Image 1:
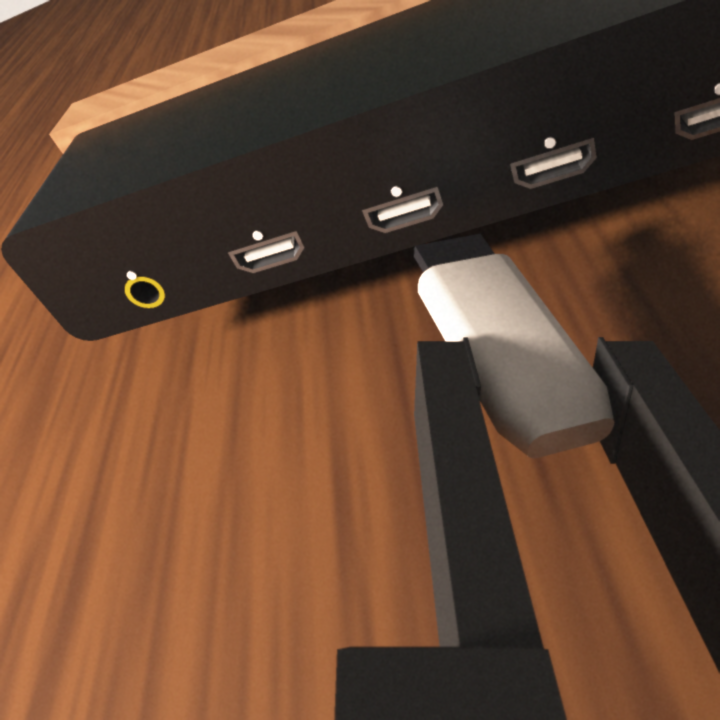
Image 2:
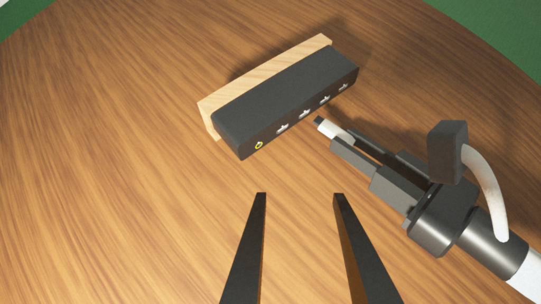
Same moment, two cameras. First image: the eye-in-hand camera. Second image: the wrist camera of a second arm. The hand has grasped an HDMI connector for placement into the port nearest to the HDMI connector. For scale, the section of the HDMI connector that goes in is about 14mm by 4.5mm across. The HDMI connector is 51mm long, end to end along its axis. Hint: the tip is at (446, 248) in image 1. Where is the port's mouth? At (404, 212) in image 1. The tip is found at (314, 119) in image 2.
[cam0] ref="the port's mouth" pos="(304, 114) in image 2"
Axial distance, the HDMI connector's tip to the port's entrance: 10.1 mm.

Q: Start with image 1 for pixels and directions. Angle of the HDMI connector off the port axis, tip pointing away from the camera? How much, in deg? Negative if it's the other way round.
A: -5
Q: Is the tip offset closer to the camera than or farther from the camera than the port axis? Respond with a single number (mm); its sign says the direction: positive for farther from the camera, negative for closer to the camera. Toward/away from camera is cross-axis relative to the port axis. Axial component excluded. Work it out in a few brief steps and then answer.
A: Image 1: tip at (446, 248), port at (404, 212)
Image 2: tip at (314, 119), port at (304, 114)
Let g be the gap along the axis, d the offset away from image 1's camera, and s the offset to the right in image 1
s ≈ 7.7 mm
In image 1 it looks 7.8 mm out along the axis: 0.52 g + 0.85 d - 0.04 s = 7.8
In image 2 it looks 12.3 mm out along the axis: 0.92 g + 0.31 d + 0.25 s = 12.3
Solving: g = 10.2 mm, d = 3.3 mm
=> 3.3
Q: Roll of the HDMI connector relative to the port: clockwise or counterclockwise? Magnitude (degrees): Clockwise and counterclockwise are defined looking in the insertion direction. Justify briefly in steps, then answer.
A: Across its tip, its midline runs from (413, 254) to (478, 242)
Matched to the port, that would run from (415, 263) to (477, 232)
So it's rolled about 20° clockwise
=> 20 degrees clockwise
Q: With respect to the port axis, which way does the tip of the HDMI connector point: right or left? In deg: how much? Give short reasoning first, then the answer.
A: Tip at (446, 248)
50 mm back along its center line: (569, 435)
If it were straight, that would be at (476, 438)
The difference has a component of 96.2 px right
At about 6.75 px/mm, that's 96.2 / 6.75 = 14.3 mm
Its rear end leans asin(14.3 / 50) = 17° that way, so its tip points left
=> 17 degrees left
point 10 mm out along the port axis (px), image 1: (406, 238)
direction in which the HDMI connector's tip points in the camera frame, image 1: [-0.30, -0.68, 0.67]
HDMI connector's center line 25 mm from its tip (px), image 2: (333, 131)
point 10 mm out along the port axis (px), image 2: (310, 119)
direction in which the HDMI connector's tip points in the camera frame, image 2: [-0.81, -0.57, 0.17]
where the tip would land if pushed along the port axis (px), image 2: (308, 113)
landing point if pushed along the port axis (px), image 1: (442, 221)
